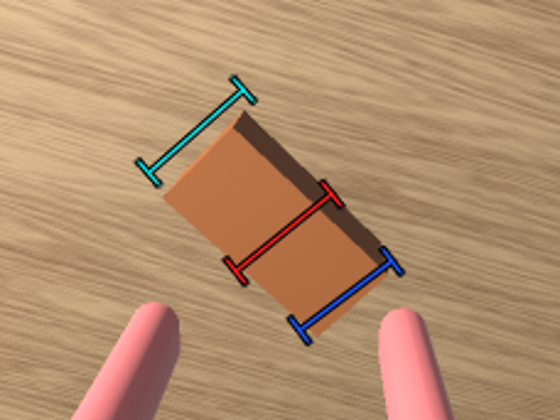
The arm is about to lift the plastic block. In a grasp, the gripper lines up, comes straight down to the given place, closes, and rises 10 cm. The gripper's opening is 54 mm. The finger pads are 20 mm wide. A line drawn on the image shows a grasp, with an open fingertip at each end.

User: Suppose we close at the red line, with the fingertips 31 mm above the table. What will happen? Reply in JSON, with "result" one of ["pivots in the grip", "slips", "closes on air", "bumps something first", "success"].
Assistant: {"result": "success"}
